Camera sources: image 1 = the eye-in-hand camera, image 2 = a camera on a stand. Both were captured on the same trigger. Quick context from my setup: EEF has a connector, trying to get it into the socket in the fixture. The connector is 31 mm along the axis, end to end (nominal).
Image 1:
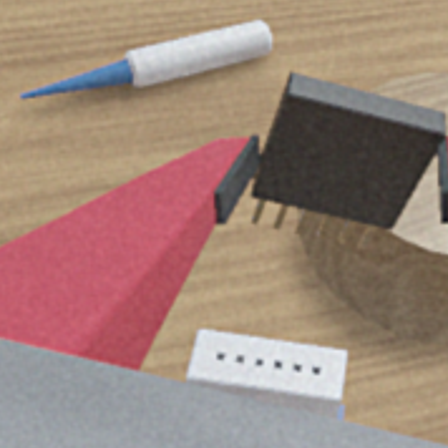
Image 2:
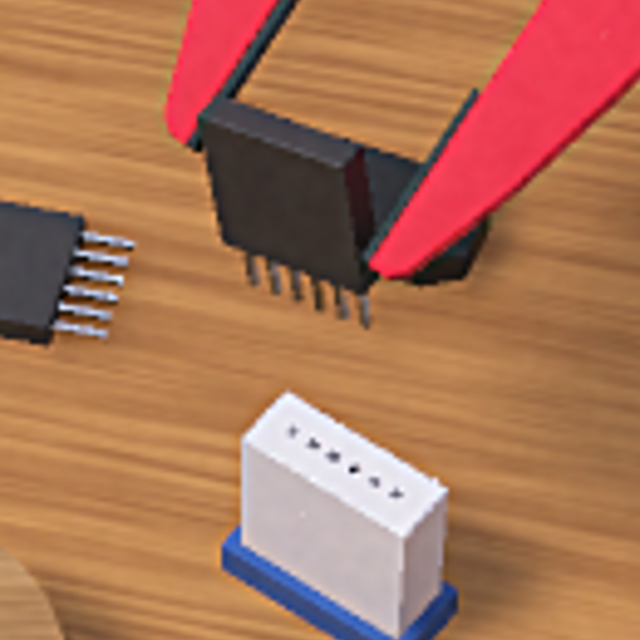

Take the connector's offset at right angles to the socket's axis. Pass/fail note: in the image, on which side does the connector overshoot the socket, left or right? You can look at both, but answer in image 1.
Right
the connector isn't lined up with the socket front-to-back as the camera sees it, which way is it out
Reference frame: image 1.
back, away from the camera
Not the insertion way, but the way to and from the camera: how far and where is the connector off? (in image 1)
4 mm too far from the camera
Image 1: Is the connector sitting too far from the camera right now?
Yes
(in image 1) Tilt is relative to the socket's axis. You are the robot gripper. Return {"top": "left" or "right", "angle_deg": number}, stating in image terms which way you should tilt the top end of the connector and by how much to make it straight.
{"top": "left", "angle_deg": 11}
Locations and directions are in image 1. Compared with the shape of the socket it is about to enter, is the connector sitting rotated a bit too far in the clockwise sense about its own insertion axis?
No
